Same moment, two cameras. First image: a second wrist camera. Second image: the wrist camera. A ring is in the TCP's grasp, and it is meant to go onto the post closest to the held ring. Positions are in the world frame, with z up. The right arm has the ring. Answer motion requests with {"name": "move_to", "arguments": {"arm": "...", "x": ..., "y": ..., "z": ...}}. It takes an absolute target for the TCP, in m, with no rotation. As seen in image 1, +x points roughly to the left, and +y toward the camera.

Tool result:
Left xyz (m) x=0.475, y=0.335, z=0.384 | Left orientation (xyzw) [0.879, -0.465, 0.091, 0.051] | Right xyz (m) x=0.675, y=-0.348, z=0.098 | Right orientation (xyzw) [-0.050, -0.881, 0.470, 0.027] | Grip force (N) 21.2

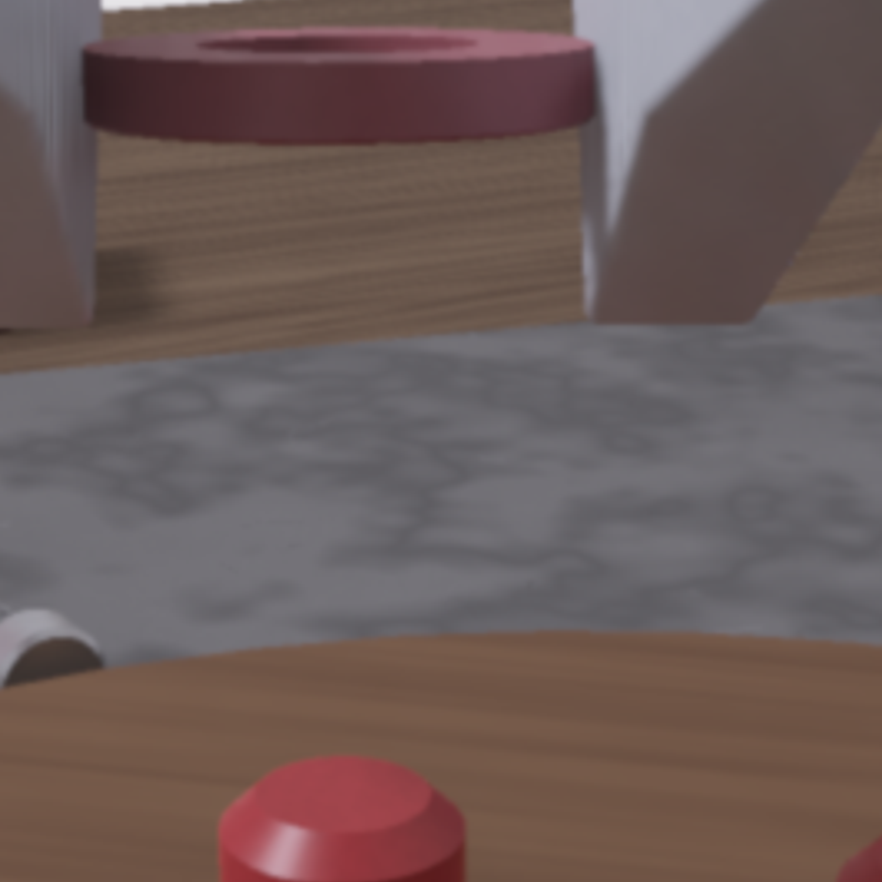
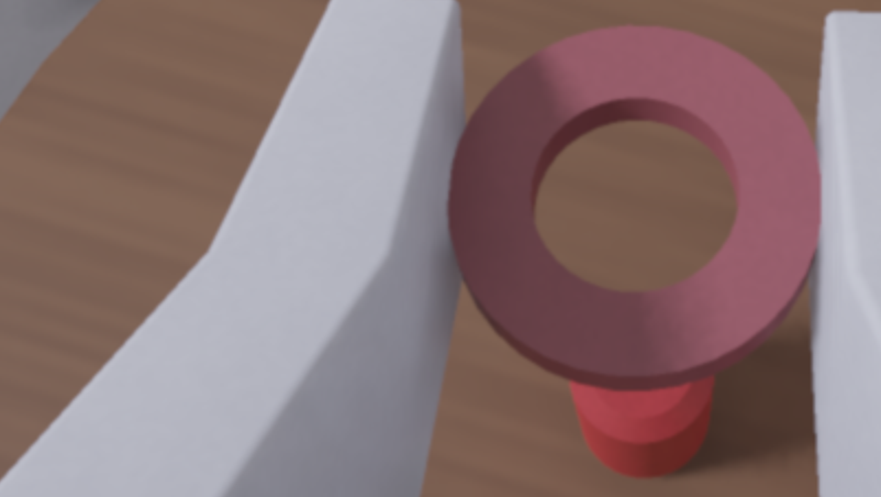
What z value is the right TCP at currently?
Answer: 0.098
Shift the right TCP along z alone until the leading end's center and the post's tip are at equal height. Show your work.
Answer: Now at x=0.675, y=-0.348, z=0.098
Move by x=0.000, y=0.000, z=-0.038
x: 0.675 + 0.000 = 0.675
y: -0.348 + 0.000 = -0.348
z: 0.098 - 0.038 = 0.060
=> {"name": "move_to", "arguments": {"arm": "right", "x": 0.675, "y": -0.348, "z": 0.060}}
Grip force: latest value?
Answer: 21.2 N
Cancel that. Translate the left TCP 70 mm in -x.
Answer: {"name": "move_to", "arguments": {"arm": "left", "x": 0.405, "y": 0.335, "z": 0.384}}
